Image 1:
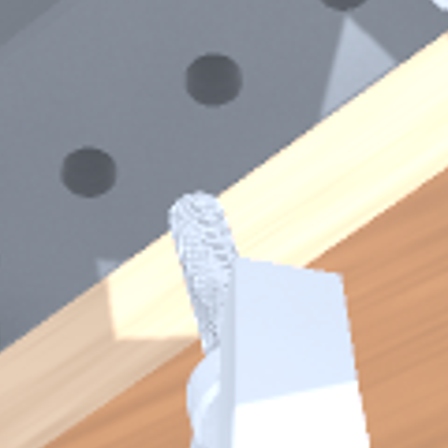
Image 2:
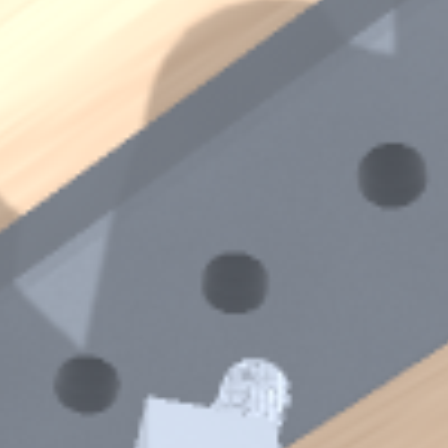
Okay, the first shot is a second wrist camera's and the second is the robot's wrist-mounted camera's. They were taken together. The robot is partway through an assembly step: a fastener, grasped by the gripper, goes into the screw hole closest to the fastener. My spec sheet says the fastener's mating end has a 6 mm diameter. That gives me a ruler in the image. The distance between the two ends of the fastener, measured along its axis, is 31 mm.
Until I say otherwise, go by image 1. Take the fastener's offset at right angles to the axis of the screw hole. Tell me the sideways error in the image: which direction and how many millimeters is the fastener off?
Left, 2.7 mm
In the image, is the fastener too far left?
Yes
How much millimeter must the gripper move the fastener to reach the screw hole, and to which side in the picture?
2.7 mm to the right
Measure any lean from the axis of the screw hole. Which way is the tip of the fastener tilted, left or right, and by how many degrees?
Left, 9 degrees
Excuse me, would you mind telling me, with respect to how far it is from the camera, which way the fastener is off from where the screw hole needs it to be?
Too far from the camera
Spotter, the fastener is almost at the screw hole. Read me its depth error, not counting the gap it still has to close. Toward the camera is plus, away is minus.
-2.4 mm
